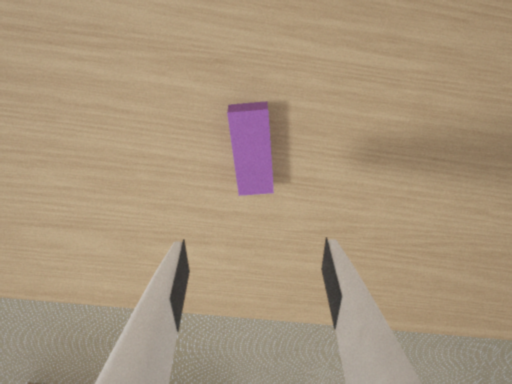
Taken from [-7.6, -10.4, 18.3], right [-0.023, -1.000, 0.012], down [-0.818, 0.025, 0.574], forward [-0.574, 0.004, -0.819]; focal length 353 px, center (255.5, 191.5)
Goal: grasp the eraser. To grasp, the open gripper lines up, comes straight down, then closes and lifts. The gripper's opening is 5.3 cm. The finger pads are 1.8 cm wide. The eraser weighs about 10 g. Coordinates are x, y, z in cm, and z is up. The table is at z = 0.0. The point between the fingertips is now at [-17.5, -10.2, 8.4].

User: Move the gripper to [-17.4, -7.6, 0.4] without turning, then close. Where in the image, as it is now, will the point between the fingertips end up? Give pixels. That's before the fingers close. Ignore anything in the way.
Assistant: [208, 153]

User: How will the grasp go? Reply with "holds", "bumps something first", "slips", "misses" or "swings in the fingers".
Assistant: bumps something first

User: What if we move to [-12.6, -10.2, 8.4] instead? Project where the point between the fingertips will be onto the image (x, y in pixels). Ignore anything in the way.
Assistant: [251, 140]

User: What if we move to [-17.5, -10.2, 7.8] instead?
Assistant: [255, 243]
